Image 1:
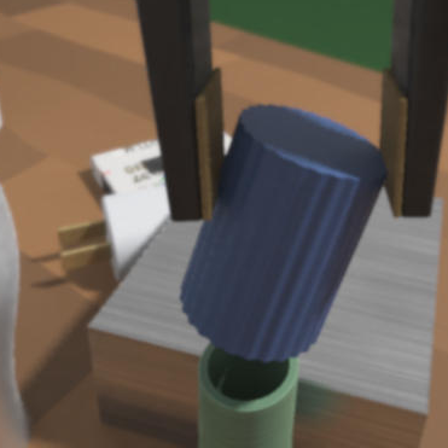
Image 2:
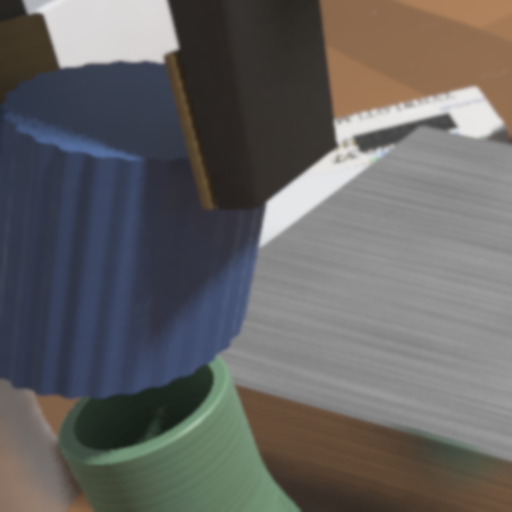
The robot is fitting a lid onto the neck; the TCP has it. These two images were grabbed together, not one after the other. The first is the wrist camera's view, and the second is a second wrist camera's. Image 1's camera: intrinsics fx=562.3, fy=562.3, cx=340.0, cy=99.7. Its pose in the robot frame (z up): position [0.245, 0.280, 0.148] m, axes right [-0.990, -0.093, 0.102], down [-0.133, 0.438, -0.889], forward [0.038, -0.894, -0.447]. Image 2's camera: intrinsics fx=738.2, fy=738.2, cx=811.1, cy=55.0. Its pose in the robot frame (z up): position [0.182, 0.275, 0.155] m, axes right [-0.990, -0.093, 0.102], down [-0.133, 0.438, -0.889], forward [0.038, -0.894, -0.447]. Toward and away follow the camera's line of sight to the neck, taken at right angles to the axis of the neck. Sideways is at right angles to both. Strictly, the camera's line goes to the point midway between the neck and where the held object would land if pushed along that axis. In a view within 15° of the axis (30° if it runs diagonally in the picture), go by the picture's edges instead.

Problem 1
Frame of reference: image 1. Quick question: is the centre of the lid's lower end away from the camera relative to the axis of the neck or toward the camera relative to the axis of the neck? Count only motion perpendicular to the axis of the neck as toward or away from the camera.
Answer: Away

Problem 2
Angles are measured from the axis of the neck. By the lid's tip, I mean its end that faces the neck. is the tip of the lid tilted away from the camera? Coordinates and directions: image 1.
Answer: no

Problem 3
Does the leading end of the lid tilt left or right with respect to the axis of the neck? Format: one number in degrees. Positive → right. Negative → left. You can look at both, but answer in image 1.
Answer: -16

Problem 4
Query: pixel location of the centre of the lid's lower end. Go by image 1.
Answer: [252, 305]

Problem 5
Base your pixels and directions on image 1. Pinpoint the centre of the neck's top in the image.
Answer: [249, 363]

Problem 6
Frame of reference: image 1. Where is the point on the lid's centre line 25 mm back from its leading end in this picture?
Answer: [309, 156]

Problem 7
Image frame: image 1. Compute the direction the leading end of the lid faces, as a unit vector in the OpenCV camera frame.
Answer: [-0.35, 0.90, 0.25]

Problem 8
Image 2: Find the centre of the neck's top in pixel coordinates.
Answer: [147, 401]

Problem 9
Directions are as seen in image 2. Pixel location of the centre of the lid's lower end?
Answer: [125, 324]

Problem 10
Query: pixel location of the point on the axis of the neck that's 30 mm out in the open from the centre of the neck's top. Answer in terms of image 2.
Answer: [55, 194]

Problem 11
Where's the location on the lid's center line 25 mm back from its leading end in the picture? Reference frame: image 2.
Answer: [153, 129]

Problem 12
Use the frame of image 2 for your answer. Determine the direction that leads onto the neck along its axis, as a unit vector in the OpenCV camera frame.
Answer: [-0.10, 0.89, 0.45]

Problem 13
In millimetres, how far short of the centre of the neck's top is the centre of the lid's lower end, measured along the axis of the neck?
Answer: 11.0 mm

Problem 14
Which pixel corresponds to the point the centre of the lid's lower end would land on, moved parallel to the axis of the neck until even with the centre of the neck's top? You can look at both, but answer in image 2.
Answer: [154, 392]

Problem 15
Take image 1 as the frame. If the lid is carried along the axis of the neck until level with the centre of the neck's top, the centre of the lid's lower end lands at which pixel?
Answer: [250, 356]
